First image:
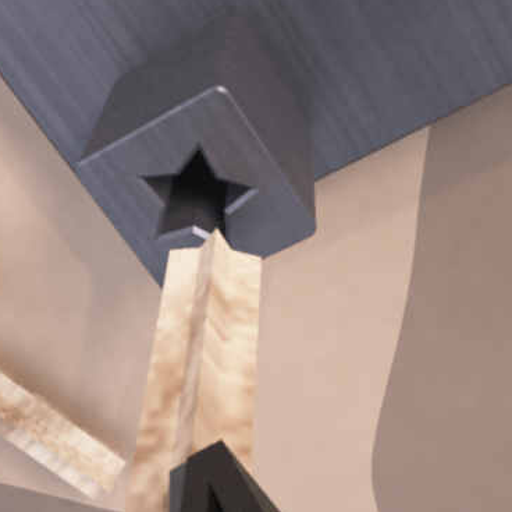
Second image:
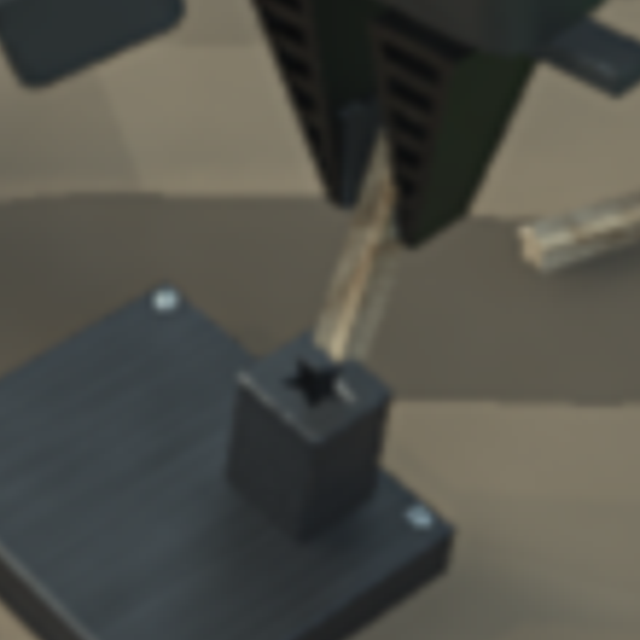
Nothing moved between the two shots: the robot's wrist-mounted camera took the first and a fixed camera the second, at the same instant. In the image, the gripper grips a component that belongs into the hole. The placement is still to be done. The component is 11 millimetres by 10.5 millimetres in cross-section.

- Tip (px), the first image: (215, 265)
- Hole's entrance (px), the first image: (195, 201)
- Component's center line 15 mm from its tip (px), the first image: (204, 356)
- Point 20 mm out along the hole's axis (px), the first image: (177, 293)
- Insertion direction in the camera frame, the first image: [0.12, -0.46, 0.88]
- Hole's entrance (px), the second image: (316, 381)
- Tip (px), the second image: (340, 345)
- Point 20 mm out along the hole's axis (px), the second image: (328, 308)
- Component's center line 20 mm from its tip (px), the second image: (364, 271)
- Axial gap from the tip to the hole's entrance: 6.9 mm
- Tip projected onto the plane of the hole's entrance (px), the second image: (336, 370)
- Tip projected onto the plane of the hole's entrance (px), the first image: (219, 235)
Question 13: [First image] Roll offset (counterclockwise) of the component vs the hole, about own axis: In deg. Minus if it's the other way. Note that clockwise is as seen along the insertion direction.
1
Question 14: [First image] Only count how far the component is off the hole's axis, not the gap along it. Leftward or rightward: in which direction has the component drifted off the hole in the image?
Rightward
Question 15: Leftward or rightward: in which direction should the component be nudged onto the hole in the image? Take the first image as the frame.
Leftward
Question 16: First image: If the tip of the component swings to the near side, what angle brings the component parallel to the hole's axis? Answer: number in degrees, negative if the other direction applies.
-7
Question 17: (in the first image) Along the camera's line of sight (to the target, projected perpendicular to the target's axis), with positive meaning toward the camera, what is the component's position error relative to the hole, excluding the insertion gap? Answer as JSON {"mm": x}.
{"mm": -4.5}
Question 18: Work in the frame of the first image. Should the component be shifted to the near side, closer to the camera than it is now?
Yes
